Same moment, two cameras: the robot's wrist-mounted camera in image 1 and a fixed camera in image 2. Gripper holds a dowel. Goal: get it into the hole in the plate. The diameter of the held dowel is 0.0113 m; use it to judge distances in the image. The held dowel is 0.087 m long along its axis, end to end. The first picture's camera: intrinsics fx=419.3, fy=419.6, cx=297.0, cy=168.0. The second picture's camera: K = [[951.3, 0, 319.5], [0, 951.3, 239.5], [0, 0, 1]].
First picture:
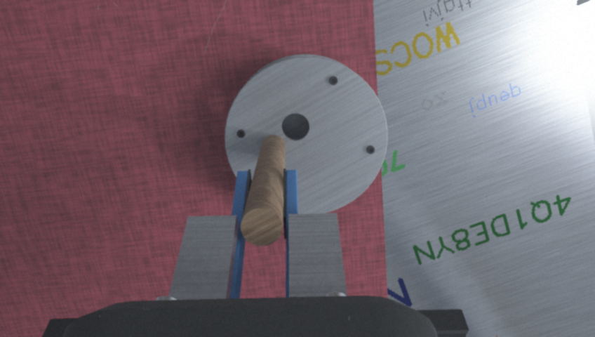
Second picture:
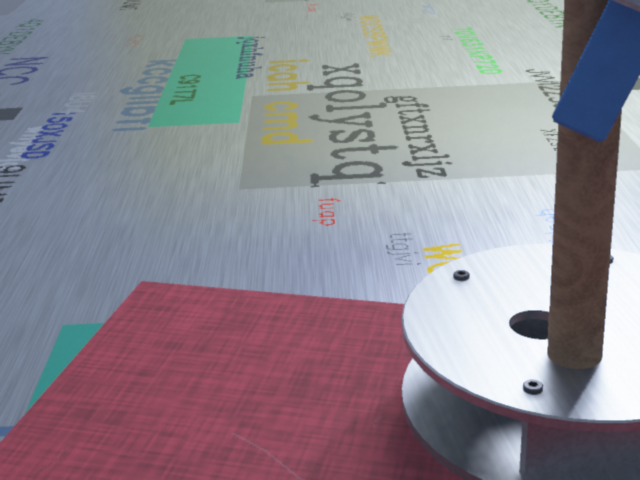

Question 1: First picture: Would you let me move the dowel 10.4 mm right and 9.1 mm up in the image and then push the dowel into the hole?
Yes. It's already straight, so go ahead.

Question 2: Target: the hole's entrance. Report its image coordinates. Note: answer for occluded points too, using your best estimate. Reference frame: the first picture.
(295, 127)

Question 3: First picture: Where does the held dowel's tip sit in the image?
(273, 146)

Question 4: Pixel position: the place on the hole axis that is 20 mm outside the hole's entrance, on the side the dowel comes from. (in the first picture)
(296, 138)

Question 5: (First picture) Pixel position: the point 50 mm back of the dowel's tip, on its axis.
(268, 182)

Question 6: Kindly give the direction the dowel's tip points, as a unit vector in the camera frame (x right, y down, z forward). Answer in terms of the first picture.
[-0.02, -0.30, 0.95]

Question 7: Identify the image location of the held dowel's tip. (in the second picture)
(574, 354)

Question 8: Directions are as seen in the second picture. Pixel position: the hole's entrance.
(538, 324)

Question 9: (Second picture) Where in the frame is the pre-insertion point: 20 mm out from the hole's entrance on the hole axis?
(543, 243)

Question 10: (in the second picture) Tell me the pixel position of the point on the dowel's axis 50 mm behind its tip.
(589, 126)

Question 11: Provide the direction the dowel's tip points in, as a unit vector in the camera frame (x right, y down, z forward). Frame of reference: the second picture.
[0.06, 0.90, 0.42]

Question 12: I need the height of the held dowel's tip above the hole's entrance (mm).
0.3 mm

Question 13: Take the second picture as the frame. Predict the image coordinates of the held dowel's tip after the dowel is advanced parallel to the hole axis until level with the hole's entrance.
(574, 355)

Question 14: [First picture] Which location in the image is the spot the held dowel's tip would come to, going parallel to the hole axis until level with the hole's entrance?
(273, 146)
